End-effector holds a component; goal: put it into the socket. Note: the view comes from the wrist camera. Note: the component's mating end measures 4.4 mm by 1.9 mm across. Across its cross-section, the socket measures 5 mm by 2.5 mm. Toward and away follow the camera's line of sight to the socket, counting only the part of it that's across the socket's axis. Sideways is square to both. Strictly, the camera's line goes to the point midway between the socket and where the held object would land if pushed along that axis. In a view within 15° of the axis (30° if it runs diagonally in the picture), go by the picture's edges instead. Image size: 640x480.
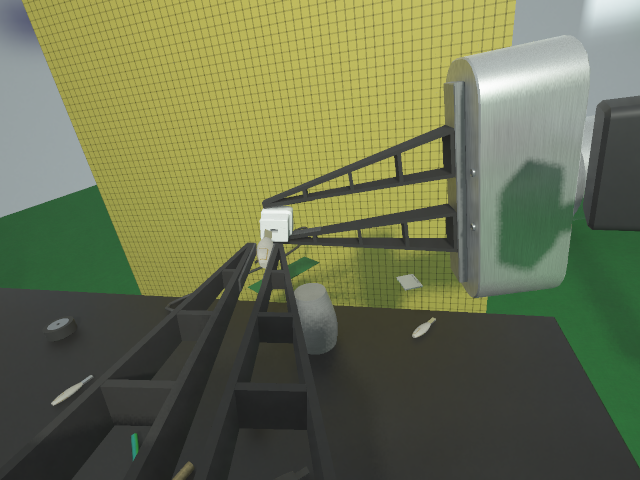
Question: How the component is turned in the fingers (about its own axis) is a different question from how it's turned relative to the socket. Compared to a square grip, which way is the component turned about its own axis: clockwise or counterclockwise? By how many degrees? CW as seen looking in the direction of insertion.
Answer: Unclear from this view: probably between 49° clockwise and 10° clockwise. A closer look or another angle would help.
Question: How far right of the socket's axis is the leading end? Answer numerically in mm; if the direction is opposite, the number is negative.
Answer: -3
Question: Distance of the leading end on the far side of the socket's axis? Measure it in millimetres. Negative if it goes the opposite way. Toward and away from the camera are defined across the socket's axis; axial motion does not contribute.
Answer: -8
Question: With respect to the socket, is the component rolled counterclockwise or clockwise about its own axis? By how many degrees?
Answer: Hard to tell from this view: probably between 32° clockwise and 7° counterclockwise. A closer look or another angle would help.
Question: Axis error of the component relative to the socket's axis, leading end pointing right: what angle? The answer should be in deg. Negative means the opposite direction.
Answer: -6
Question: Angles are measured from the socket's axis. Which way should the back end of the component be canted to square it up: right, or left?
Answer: It should be canted left.
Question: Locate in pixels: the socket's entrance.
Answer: (274, 231)
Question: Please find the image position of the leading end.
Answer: (268, 231)
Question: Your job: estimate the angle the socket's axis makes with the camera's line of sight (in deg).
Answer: 25
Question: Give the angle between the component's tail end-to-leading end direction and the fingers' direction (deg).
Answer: 6
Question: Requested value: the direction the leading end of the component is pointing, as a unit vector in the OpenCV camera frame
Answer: [-0.09, -0.45, 0.89]
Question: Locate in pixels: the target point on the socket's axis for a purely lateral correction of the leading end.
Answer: (269, 244)
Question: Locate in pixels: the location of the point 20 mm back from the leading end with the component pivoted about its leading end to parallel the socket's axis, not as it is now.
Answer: (262, 246)
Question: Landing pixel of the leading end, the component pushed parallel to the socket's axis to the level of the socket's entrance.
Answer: (272, 219)
